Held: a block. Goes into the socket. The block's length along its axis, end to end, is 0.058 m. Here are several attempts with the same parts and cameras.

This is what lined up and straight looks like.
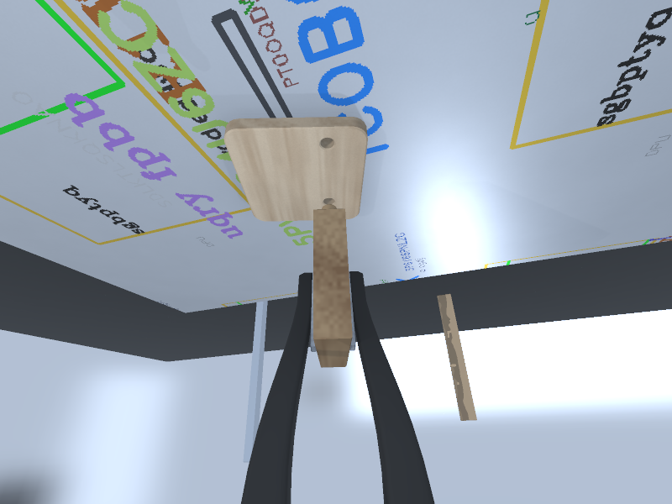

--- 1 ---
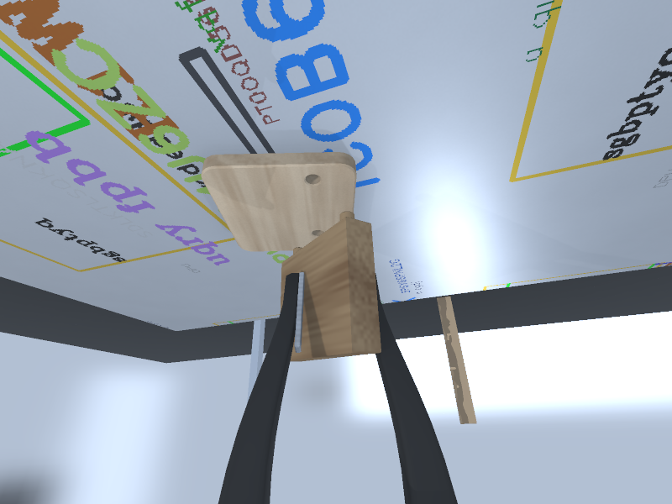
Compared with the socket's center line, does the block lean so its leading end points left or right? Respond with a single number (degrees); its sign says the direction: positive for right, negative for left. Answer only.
0
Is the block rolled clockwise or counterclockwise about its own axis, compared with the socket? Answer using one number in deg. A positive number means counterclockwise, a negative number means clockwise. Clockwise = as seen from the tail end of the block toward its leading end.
-32
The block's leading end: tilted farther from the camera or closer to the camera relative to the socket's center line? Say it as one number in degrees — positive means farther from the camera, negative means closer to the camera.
-7
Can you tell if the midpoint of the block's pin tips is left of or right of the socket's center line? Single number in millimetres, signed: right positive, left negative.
+2.1
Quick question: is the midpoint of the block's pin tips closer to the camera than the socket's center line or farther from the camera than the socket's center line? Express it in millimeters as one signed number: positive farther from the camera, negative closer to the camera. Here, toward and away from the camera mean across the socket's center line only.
-2.3
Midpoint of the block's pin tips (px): (320,233)
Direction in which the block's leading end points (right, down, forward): [-0.03, -0.94, 0.35]

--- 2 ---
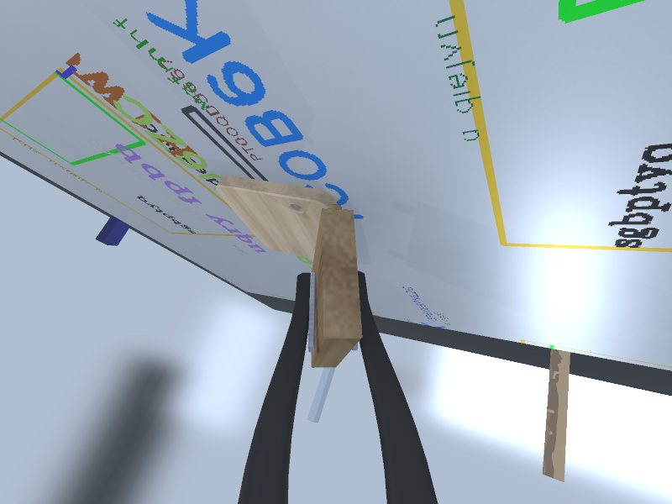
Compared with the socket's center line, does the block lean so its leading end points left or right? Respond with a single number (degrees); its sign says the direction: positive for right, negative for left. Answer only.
-19
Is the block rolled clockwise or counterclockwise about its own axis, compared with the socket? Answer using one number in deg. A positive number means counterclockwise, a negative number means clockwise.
-19
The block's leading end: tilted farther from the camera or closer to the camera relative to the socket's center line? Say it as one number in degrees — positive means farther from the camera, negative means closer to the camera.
+10
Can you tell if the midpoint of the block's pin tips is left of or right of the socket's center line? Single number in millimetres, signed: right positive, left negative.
+10.3
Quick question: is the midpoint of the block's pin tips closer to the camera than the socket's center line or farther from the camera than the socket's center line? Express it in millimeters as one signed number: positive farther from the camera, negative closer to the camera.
-25.4
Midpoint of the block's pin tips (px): (328,235)
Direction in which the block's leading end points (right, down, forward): [-0.04, -0.88, 0.46]

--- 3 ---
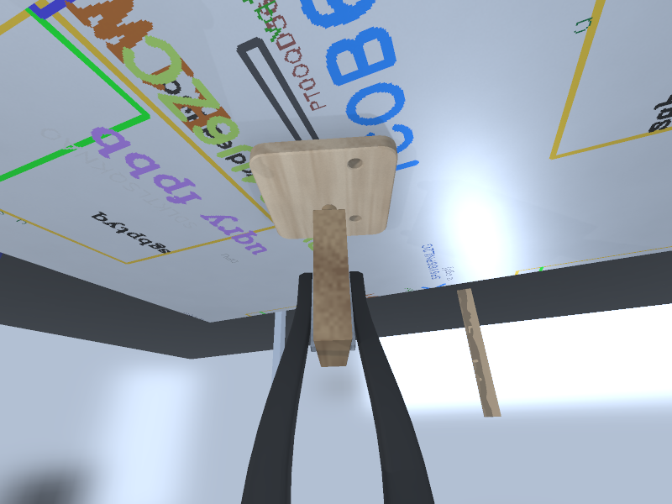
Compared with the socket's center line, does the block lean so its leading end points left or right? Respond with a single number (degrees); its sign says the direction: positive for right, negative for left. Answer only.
0
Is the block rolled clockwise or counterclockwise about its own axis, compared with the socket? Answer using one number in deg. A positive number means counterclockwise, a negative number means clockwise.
-3
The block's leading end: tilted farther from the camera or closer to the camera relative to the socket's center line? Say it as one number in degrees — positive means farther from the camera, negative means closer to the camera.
0
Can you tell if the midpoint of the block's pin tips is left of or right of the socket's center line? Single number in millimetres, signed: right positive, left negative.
-14.2
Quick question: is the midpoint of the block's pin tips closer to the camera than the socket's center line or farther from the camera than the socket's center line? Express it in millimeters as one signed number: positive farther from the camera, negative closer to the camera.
-0.9
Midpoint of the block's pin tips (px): (329,235)
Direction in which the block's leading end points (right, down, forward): [-0.04, -0.89, 0.45]

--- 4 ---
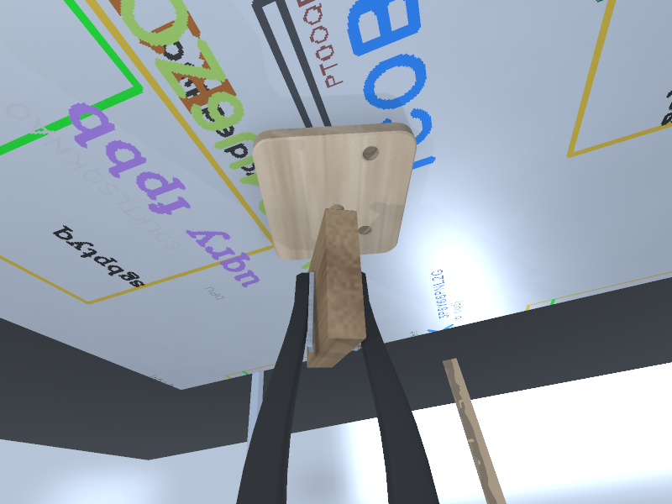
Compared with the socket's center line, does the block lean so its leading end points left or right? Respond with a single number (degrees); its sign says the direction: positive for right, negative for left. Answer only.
+5
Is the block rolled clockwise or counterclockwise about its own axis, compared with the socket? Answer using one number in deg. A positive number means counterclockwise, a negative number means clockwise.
-11
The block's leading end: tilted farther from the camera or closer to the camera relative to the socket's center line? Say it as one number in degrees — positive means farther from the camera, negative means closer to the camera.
-12
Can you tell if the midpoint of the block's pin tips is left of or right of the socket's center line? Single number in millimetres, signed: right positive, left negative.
-22.2
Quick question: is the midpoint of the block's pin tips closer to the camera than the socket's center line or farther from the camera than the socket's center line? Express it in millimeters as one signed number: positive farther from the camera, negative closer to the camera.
+12.8
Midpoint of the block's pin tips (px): (327,235)
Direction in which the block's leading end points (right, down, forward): [-0.04, -0.88, 0.46]

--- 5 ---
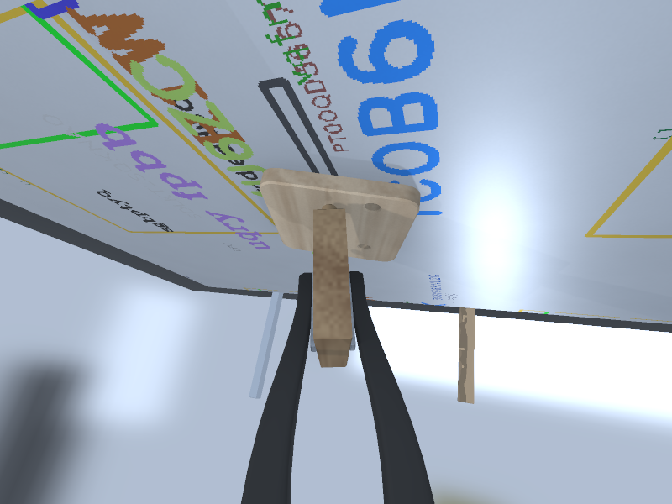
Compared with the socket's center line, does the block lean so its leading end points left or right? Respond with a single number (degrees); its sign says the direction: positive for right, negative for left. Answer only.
-10
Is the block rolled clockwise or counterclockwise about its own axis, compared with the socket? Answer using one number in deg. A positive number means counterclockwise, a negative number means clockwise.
0
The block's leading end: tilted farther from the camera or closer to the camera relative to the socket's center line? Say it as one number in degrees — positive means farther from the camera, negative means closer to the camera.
+8
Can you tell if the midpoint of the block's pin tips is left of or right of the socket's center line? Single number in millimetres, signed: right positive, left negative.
-18.2
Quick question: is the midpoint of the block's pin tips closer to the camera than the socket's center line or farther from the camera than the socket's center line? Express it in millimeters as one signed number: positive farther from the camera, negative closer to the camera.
+1.1
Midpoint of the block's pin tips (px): (329,235)
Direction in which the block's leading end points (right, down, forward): [-0.04, -0.88, 0.46]
